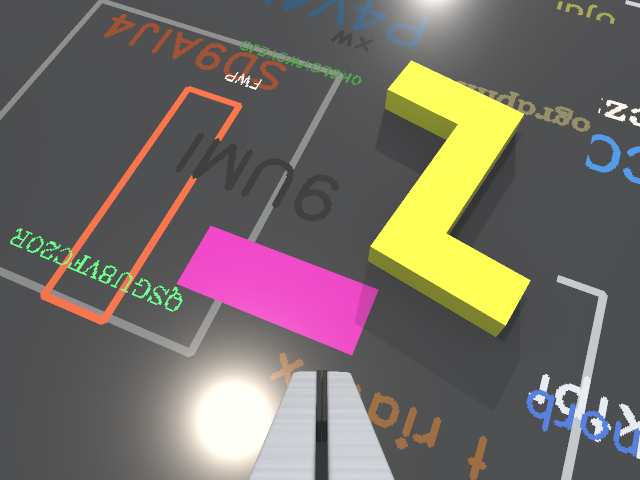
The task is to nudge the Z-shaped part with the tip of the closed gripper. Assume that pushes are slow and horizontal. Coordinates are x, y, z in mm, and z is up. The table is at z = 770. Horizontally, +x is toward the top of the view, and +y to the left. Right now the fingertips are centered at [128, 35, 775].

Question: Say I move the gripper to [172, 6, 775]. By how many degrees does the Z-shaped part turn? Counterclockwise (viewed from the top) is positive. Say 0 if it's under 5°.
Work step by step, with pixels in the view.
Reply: The push goes from [321, 379] to [413, 241].
In the view, it goes mostly up.
The center of mass is at [449, 184].
The push's line passes through the center of mass.
Pushing up, through the center of mass, slides it with almost no turn.
Answer: 0

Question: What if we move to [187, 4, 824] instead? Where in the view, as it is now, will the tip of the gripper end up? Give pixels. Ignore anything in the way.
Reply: [446, 101]

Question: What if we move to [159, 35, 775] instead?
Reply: [321, 279]

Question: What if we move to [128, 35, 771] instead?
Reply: [321, 383]

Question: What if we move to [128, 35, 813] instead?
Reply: [322, 336]

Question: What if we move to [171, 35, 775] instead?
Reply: [321, 245]
